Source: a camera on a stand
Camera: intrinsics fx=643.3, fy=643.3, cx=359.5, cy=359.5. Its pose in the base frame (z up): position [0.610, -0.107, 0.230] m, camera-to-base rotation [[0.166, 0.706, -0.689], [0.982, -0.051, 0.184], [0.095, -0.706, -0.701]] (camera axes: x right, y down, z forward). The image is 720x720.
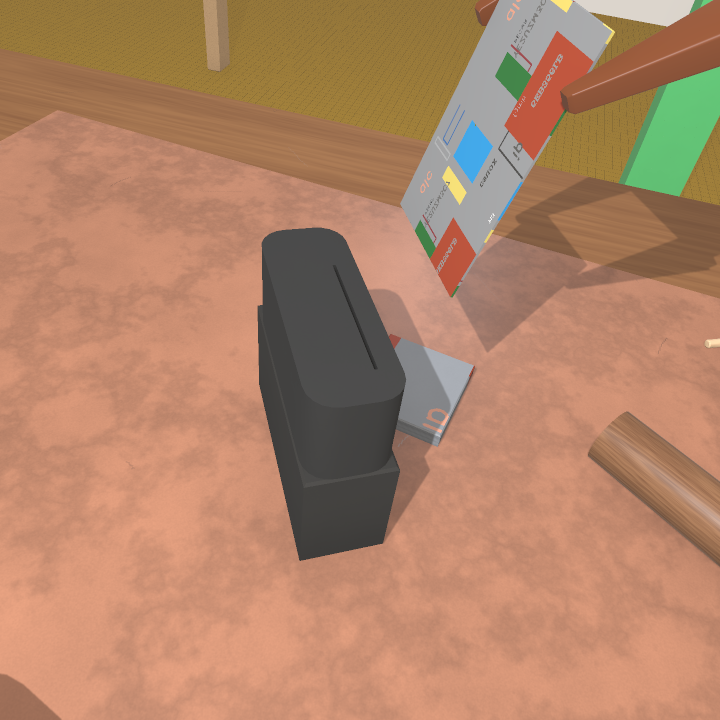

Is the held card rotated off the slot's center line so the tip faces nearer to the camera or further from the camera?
nearer

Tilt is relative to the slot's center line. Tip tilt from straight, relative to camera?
5° toward the camera.
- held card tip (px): (424, 247)

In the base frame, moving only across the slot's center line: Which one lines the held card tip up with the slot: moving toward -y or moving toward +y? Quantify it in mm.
27 mm -y

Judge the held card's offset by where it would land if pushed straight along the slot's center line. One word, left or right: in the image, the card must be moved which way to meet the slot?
left

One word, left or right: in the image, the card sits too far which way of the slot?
right
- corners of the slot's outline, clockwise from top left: (333, 267), (336, 266), (377, 366), (373, 367)

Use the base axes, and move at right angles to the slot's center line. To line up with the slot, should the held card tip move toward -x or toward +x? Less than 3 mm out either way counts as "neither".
+x

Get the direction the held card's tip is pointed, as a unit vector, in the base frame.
[0.00, -0.29, -0.96]
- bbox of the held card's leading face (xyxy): [400, 206, 450, 295]

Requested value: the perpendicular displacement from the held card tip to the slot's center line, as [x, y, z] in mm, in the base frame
[18.0, -27.0, 0.0]
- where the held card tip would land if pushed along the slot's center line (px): (418, 277)
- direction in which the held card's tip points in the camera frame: [-0.37, 0.69, 0.62]
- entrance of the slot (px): (353, 312)
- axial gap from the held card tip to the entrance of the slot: 13 mm

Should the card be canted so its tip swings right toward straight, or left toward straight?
Right

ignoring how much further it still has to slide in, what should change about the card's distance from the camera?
make it closer

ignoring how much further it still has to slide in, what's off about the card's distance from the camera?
it's too far
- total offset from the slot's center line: 32 mm
